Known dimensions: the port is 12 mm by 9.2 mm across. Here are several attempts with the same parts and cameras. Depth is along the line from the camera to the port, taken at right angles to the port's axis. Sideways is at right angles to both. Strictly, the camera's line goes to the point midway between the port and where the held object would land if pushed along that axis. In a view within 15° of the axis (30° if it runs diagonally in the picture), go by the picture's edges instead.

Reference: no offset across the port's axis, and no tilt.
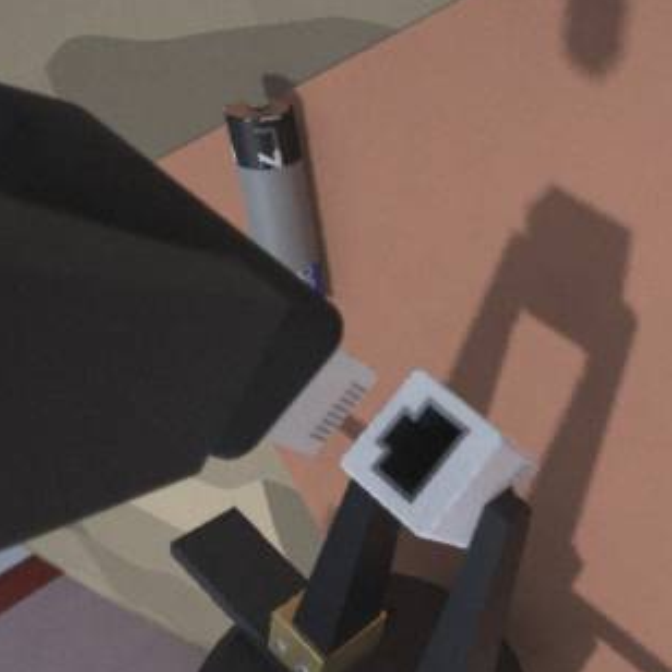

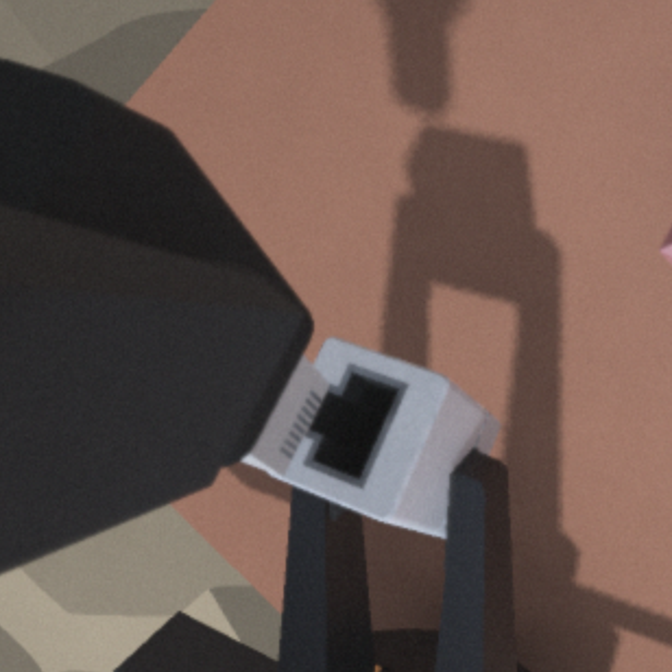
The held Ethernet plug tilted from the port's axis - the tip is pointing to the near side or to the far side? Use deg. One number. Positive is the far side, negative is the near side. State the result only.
+6
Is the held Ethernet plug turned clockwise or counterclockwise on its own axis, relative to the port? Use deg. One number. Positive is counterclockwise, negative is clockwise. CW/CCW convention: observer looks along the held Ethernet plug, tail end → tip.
+2
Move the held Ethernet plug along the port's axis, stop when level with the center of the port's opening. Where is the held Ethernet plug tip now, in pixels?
(318, 437)
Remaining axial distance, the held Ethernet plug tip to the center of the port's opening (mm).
8.4 mm

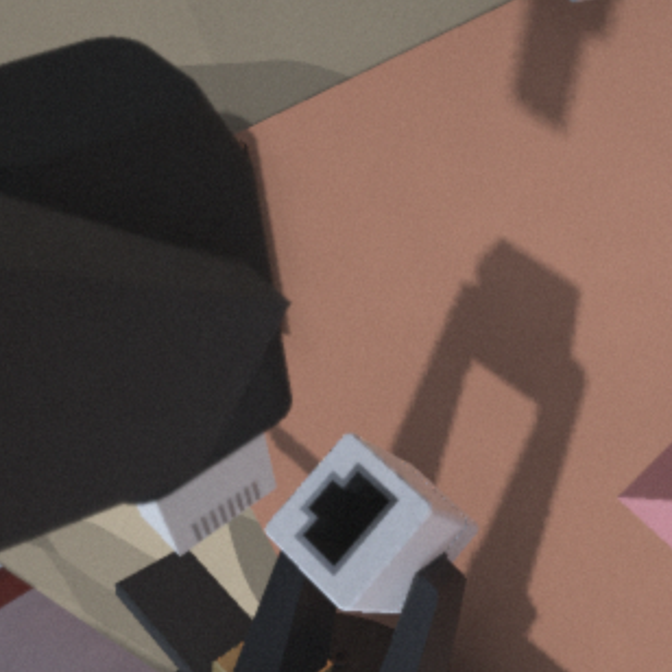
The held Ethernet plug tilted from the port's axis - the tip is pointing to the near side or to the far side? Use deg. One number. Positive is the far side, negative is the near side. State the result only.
+13
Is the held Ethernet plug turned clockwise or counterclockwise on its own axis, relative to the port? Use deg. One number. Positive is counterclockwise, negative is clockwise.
+1
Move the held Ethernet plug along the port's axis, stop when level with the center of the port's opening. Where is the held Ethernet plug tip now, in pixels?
(338, 534)
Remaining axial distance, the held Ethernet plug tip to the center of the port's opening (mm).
30.2 mm

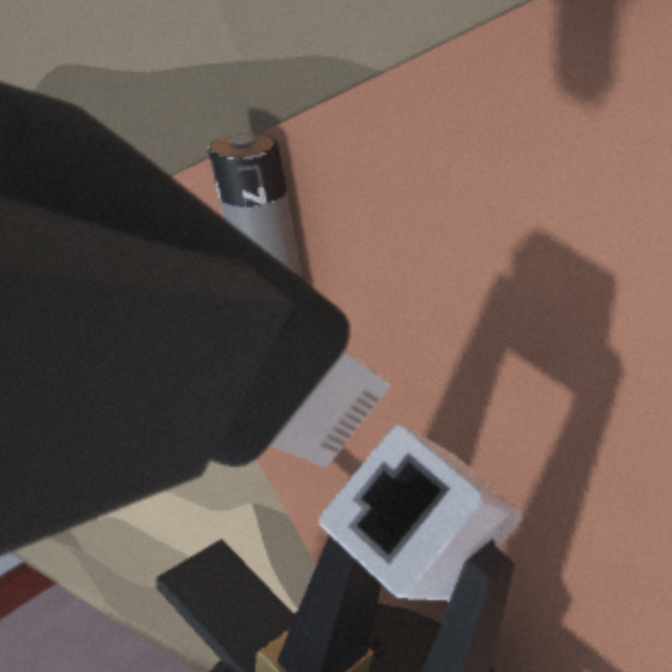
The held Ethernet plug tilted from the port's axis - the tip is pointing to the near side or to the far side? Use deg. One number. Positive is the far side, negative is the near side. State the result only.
-3
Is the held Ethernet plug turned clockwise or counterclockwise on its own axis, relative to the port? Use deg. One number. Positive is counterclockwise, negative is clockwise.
+1
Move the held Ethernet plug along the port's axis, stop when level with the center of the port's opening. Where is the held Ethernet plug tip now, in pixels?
(431, 458)
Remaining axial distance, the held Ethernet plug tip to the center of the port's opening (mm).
28.7 mm

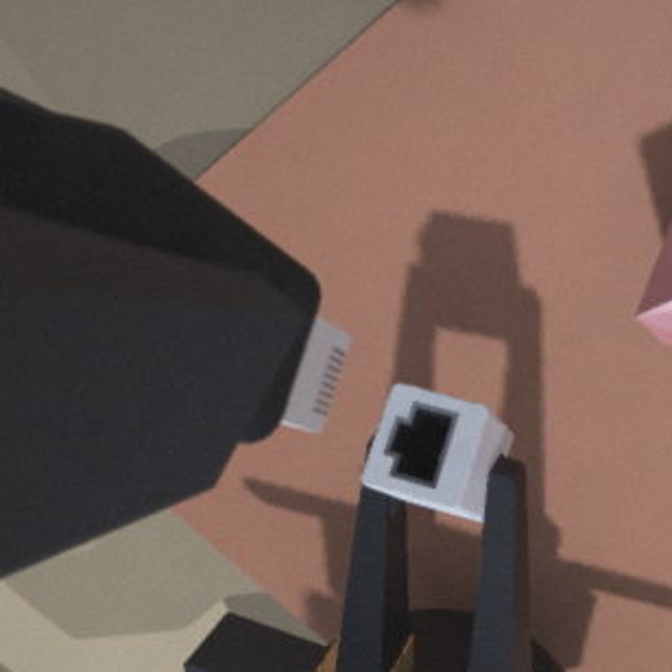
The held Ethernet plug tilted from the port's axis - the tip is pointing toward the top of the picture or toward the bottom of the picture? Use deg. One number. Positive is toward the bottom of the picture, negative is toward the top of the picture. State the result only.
-3
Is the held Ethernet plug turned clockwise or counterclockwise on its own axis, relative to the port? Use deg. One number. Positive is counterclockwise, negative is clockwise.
+1
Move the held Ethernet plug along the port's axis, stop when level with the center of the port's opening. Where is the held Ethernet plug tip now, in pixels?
(432, 453)
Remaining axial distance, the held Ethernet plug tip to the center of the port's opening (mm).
48.5 mm

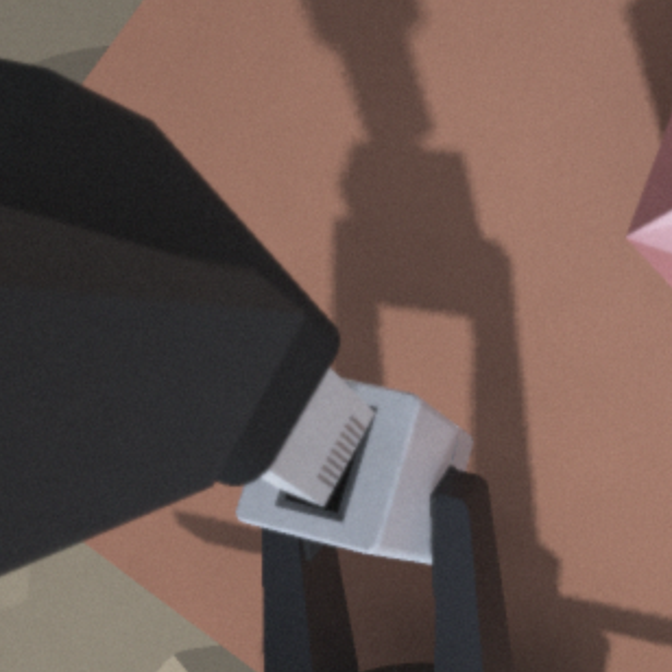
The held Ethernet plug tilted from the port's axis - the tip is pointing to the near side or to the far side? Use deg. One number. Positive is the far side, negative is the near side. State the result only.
-7
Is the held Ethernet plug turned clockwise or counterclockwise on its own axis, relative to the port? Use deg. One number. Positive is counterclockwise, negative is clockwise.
-8
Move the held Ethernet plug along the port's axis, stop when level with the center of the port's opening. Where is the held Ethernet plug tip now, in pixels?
(344, 457)
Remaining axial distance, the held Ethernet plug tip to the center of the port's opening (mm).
4.6 mm

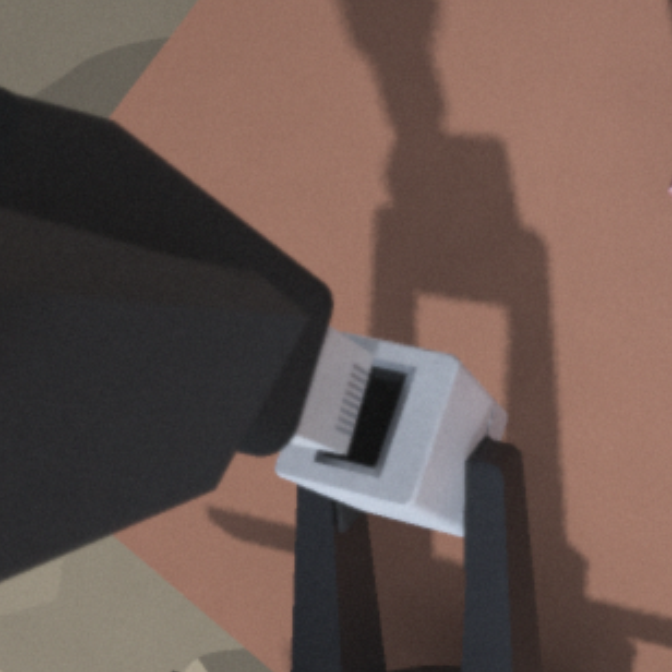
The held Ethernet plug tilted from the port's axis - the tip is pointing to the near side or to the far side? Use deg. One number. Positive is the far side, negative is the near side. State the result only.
0
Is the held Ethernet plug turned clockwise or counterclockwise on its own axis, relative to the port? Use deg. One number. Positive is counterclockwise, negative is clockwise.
+2
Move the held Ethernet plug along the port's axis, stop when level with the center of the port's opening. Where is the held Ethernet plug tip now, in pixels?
(353, 412)
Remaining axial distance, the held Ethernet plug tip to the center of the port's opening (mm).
4.6 mm

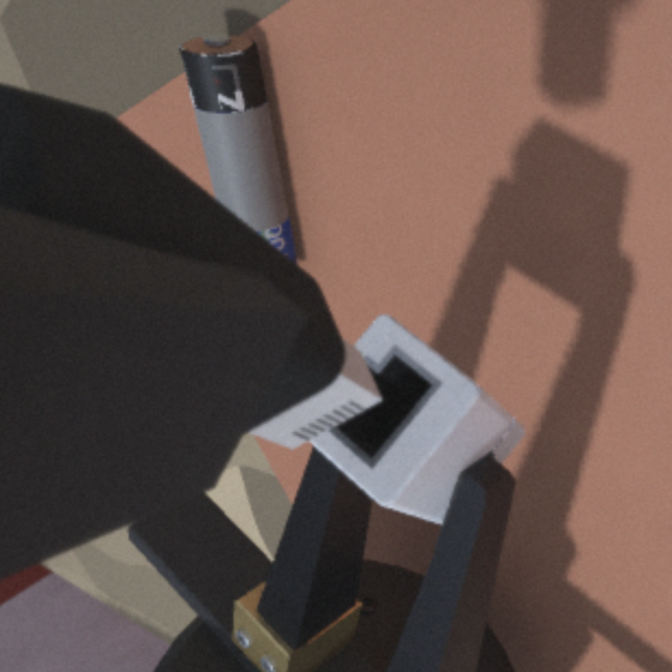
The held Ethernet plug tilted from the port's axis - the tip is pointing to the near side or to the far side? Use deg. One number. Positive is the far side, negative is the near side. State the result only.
0
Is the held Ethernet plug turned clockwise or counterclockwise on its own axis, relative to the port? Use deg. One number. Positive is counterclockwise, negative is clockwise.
-24
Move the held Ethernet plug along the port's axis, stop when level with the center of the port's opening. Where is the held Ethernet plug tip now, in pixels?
(369, 422)
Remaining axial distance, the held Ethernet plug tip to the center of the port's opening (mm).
10.9 mm
